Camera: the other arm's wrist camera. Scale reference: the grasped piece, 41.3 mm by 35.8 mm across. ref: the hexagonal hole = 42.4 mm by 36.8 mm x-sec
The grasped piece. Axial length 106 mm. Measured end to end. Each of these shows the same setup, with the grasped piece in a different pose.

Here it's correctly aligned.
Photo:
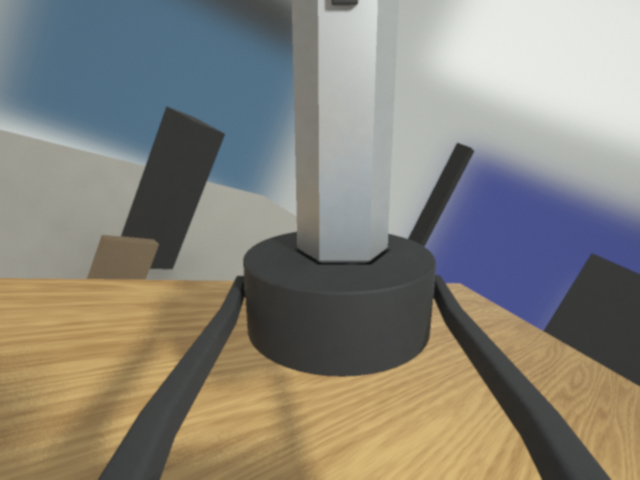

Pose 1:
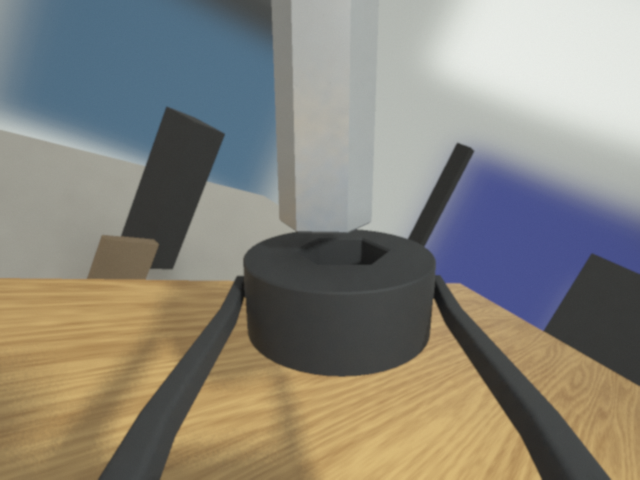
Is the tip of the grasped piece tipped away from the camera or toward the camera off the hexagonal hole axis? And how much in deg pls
0°
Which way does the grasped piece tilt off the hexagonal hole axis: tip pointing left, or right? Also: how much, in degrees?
0°
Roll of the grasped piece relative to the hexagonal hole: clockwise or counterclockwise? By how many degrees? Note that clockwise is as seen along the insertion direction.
clockwise, 5°

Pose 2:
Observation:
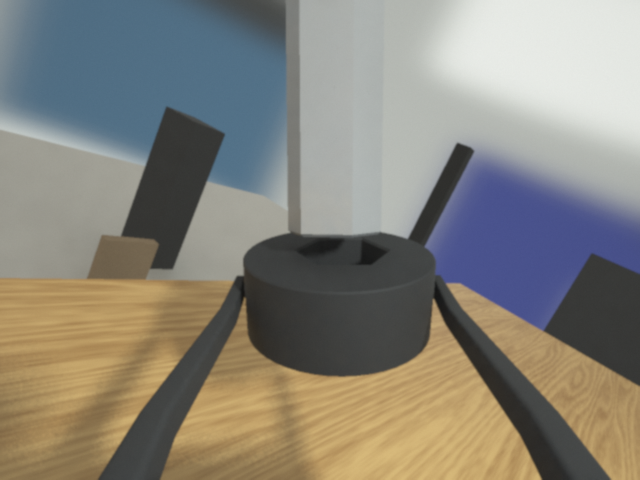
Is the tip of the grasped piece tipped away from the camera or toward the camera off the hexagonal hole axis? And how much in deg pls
toward, 11°
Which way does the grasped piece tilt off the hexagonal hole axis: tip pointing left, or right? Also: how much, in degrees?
0°
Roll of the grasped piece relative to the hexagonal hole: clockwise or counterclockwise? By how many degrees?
clockwise, 11°

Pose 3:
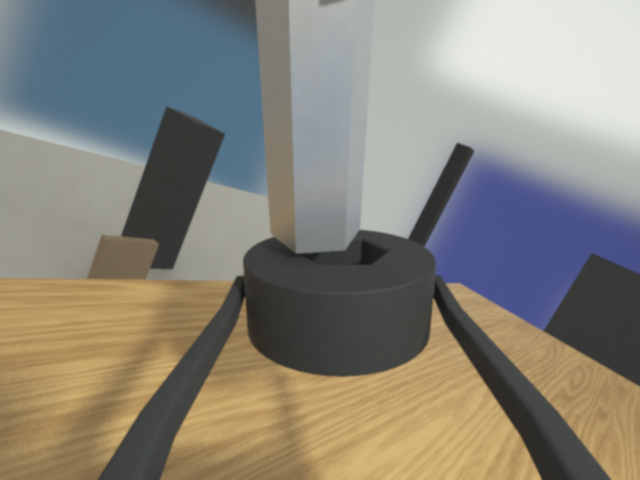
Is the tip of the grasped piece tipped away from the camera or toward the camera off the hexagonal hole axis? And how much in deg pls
away, 13°
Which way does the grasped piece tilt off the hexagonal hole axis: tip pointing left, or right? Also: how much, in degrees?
left, 1°
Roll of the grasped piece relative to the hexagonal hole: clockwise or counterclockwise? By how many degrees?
counterclockwise, 7°

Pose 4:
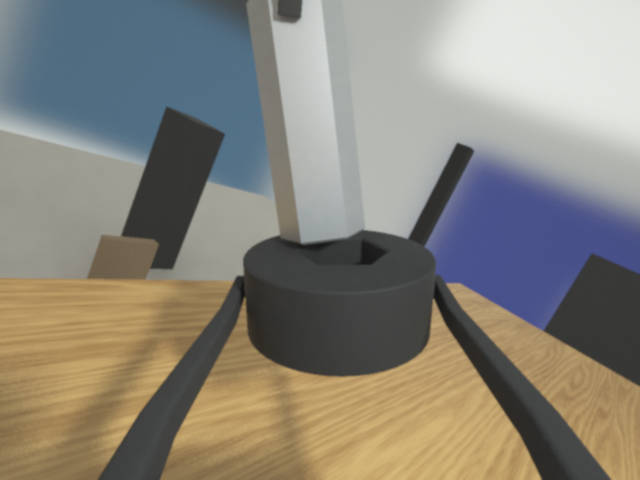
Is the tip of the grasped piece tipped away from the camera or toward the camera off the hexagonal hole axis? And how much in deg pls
toward, 5°
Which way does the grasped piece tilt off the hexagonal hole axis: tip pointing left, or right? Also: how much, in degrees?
right, 7°
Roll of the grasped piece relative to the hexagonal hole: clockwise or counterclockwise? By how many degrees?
counterclockwise, 2°

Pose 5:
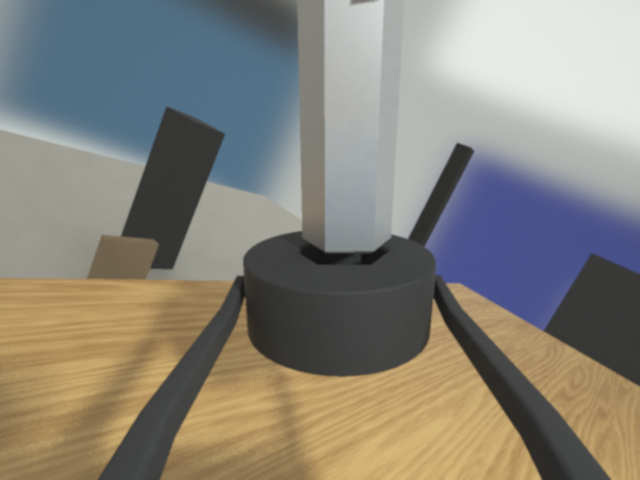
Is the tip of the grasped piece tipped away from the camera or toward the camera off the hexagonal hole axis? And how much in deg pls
away, 2°
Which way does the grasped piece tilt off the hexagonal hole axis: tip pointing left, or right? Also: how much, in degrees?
0°
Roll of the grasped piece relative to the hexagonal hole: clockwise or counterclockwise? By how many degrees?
0°

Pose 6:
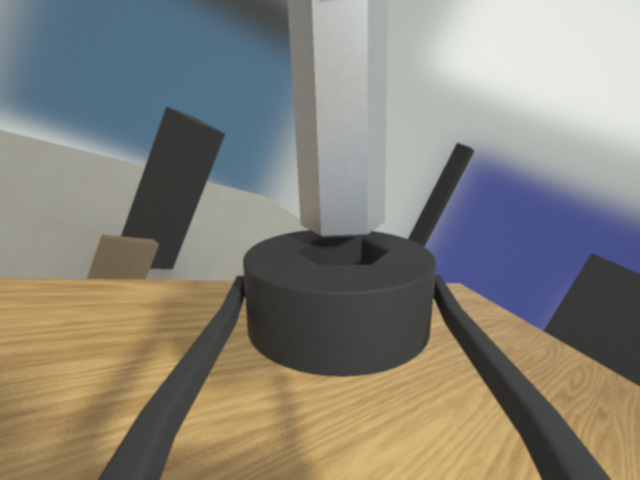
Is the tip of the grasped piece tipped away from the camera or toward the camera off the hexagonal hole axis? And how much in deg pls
away, 2°
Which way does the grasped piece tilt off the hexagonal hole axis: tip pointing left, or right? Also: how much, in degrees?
right, 2°
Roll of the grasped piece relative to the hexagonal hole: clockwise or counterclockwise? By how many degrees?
0°
